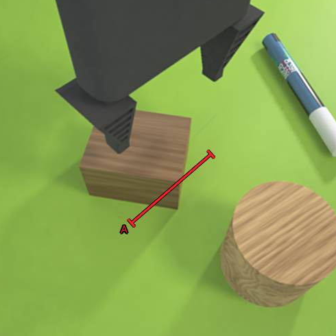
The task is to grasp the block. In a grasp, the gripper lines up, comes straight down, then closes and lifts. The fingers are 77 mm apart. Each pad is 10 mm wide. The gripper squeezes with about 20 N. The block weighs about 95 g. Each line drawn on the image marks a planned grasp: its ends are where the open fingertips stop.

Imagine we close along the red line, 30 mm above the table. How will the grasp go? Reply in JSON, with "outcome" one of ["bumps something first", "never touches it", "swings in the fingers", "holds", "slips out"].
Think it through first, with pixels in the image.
Open fingertips: (131, 223) and (210, 154)
Way in: clear.
The fingers overlap it by 11 mm from their tips.
They meet a corner or a slope.
That's too steep for friction to hold.
Answer: {"outcome": "slips out"}
